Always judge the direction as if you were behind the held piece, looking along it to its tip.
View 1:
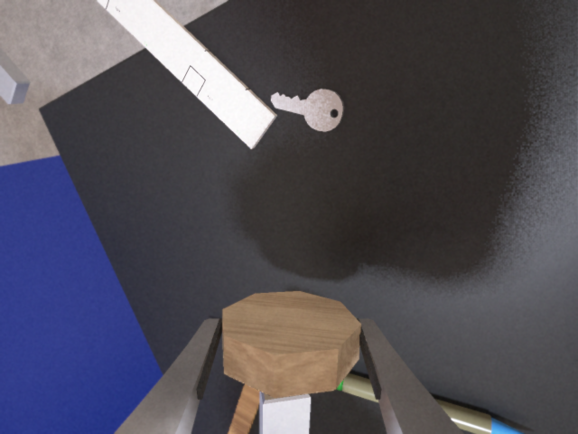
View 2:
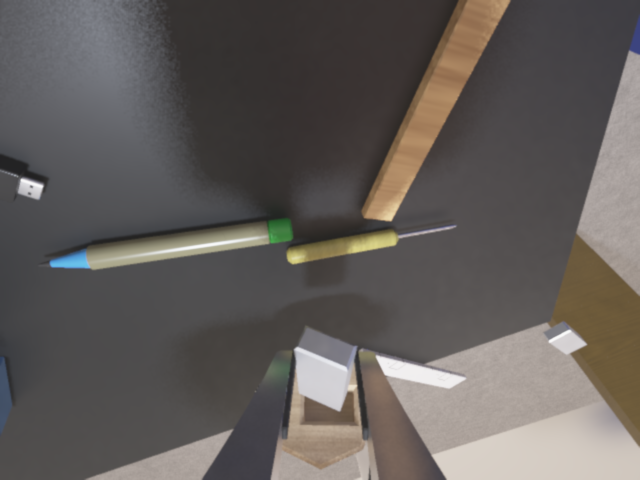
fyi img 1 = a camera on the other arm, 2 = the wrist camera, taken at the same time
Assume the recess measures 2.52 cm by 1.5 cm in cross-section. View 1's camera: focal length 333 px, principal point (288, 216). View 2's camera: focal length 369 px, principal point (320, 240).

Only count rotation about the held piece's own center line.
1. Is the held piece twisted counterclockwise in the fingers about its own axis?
No

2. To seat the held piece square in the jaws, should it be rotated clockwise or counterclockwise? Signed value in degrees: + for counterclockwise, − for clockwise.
+22.1
